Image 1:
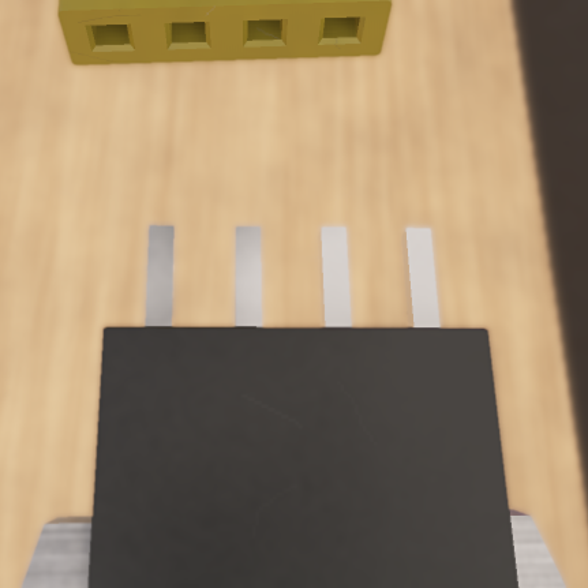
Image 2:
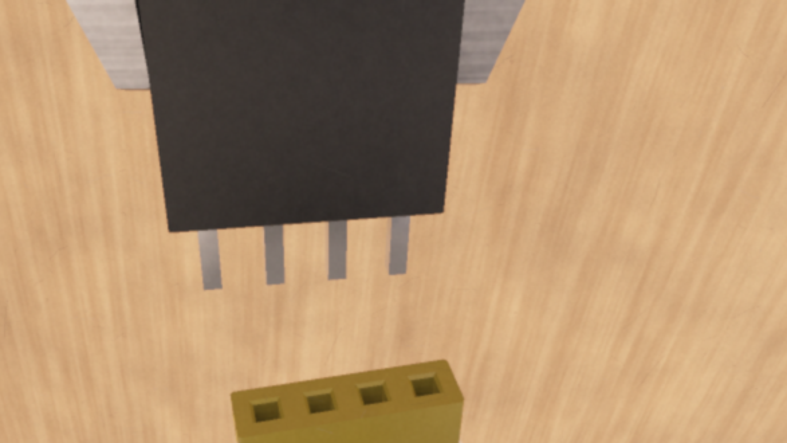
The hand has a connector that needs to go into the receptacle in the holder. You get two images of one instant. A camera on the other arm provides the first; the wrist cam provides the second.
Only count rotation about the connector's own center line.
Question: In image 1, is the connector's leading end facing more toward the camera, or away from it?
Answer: Away
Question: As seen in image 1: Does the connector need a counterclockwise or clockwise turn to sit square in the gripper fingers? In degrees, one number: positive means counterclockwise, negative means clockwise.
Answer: -7
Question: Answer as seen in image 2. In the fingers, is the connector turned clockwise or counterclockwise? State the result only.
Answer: Counterclockwise
